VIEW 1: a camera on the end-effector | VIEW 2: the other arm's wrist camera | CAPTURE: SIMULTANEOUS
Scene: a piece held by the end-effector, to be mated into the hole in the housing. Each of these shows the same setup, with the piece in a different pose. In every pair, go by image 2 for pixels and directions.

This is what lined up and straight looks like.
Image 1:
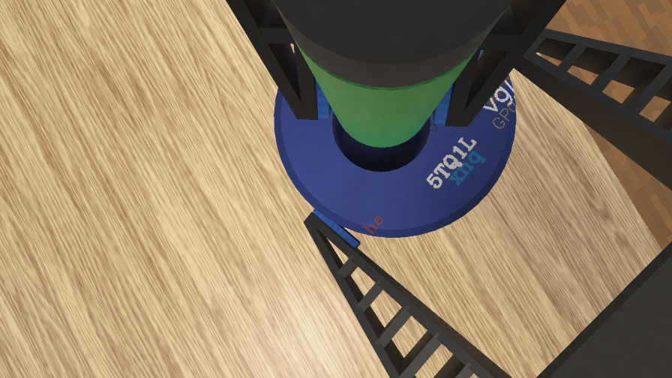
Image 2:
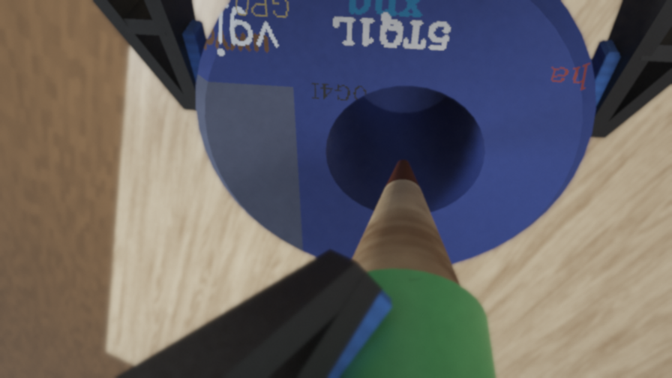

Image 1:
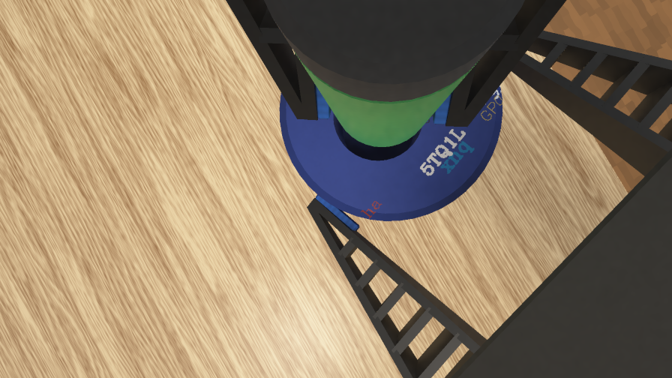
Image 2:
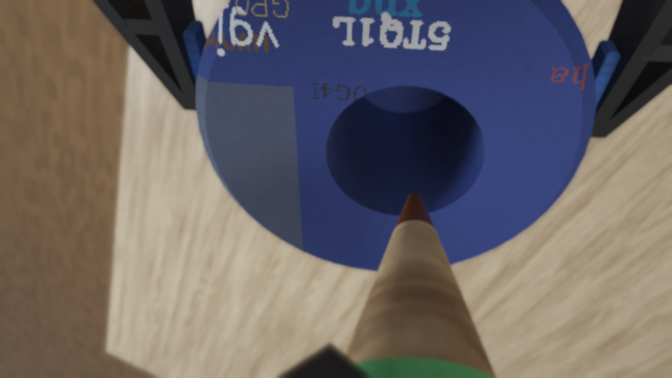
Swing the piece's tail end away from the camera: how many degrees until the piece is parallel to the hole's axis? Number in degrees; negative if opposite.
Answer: 0.1
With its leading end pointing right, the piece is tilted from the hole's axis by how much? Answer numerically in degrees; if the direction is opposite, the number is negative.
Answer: 0.1
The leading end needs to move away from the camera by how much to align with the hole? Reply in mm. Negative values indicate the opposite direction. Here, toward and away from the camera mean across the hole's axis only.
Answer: 1.9
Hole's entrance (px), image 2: (403, 157)
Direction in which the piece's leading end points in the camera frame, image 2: [0.12, -0.62, 0.77]

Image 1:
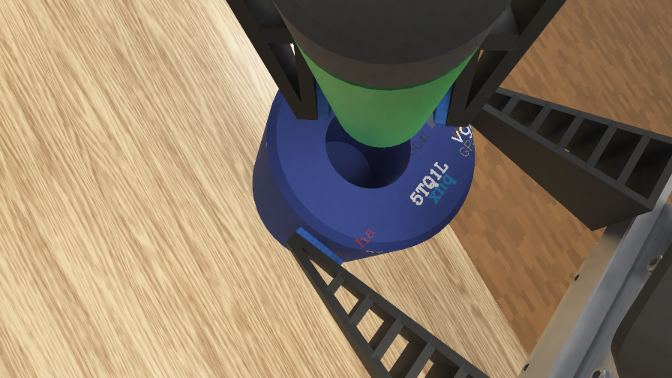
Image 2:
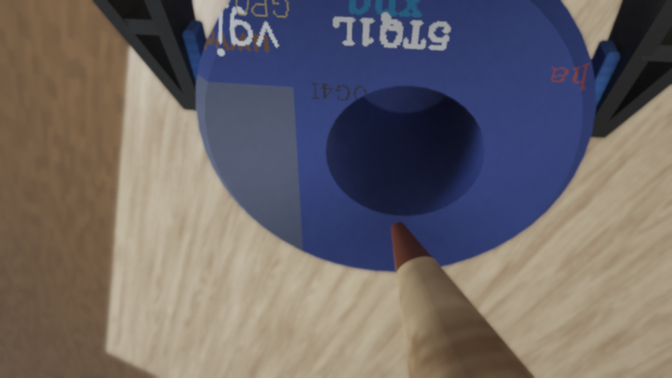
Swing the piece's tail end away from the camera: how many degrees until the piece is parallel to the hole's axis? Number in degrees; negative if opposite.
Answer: -8.7
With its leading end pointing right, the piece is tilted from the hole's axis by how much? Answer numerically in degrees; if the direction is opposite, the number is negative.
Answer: -20.6
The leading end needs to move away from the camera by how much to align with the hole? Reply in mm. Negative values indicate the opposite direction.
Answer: -1.9
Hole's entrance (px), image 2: (403, 157)
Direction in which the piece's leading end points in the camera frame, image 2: [-0.24, -0.70, 0.67]
